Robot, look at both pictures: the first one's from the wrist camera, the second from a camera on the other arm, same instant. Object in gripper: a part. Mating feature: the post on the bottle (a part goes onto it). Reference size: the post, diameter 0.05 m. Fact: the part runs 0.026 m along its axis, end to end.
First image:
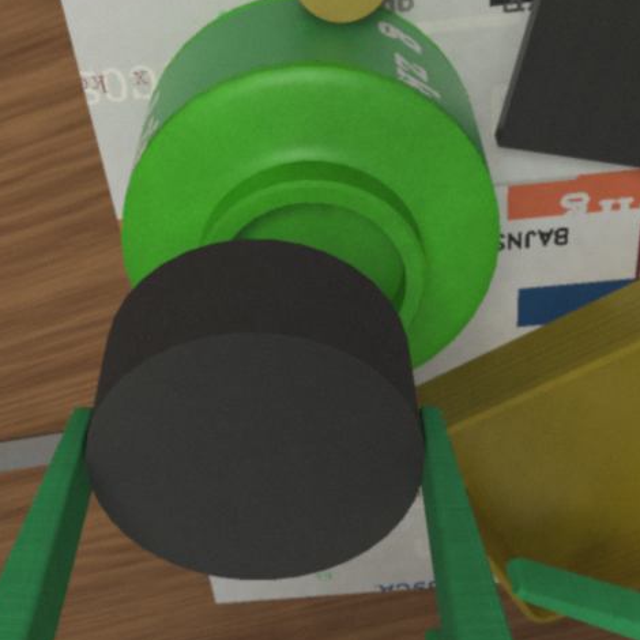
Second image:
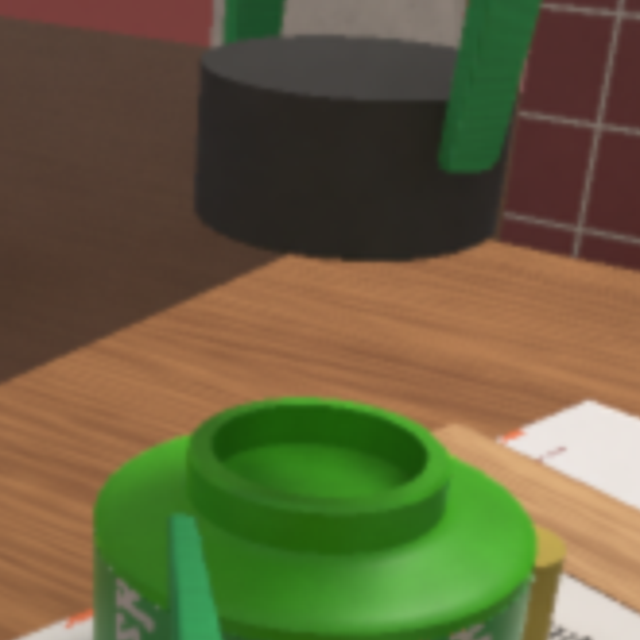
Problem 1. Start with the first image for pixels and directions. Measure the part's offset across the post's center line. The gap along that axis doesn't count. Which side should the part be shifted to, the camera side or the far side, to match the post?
The far side, 9 mm.

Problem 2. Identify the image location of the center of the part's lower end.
(258, 369)

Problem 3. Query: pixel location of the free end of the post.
(311, 287)

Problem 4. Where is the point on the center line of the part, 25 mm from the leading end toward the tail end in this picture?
(256, 463)

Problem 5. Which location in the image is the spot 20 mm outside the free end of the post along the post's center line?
(312, 342)

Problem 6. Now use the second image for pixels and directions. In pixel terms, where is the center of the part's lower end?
(343, 214)

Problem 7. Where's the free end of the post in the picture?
(318, 447)

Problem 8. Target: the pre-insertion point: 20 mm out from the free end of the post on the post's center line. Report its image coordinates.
(328, 348)

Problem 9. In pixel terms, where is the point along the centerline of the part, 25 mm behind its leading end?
(358, 72)

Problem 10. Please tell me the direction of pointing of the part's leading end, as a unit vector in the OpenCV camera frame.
[-0.02, 0.86, 0.51]

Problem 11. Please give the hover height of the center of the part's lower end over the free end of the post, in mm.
41 mm

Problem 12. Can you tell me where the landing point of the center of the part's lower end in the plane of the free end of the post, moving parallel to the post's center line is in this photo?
(323, 418)

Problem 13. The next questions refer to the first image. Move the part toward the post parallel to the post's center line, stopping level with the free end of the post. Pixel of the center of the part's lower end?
(264, 249)
